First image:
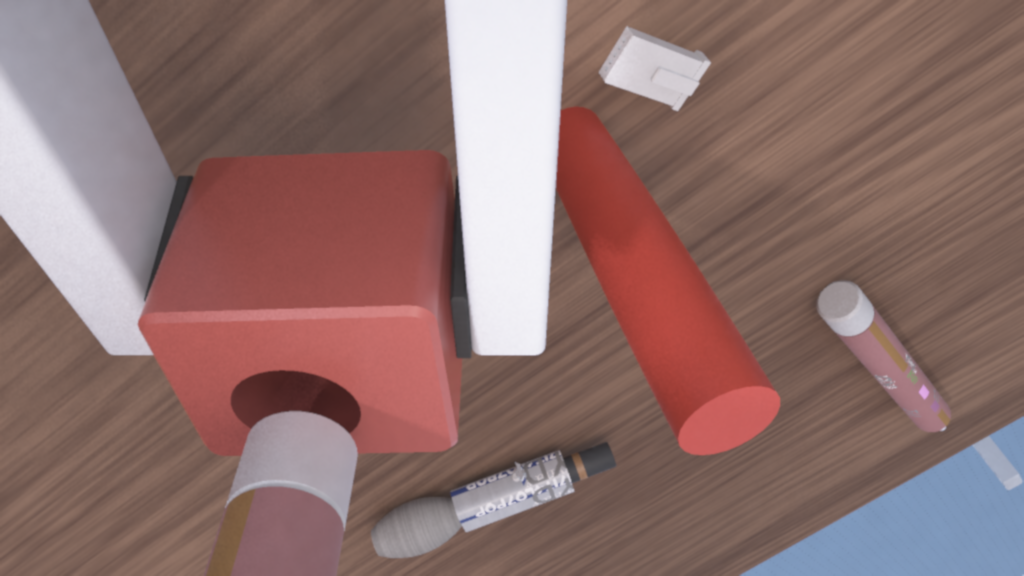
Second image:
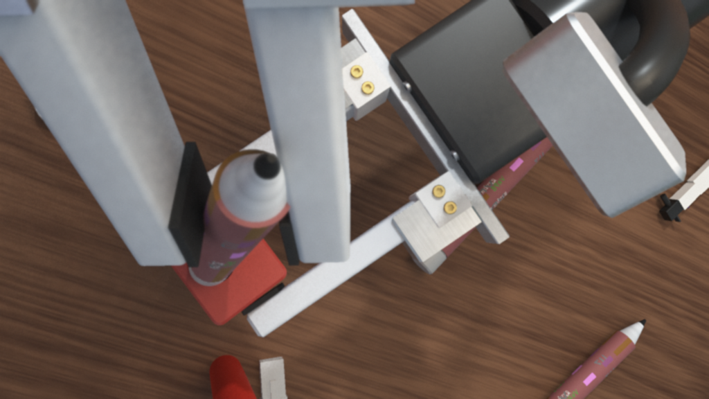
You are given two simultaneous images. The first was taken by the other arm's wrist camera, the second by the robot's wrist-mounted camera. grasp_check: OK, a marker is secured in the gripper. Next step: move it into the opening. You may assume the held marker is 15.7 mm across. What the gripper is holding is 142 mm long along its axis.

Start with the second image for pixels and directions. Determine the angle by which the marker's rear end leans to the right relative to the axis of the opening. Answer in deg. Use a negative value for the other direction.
9
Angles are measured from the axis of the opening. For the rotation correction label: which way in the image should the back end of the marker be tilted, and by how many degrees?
Left, 9°
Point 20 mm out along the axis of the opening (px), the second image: (205, 258)
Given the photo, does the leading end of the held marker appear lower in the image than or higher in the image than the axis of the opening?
Lower
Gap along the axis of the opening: 5.5 mm
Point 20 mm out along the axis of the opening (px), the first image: (269, 535)
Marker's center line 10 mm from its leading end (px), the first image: (289, 500)
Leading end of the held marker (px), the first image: (303, 445)
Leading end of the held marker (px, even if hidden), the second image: (209, 265)
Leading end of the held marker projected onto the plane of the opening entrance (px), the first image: (309, 413)
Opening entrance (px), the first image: (296, 409)
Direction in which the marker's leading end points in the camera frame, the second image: [-0.29, 0.22, 0.93]
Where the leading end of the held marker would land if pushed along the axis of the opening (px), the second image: (211, 265)
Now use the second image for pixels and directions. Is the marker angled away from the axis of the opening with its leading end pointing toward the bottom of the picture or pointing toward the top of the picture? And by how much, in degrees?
Down, 5°
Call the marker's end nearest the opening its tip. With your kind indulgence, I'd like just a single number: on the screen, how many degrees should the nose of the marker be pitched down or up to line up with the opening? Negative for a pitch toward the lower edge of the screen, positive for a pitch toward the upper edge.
+5°
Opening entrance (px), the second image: (211, 260)
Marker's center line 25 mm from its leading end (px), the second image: (215, 256)
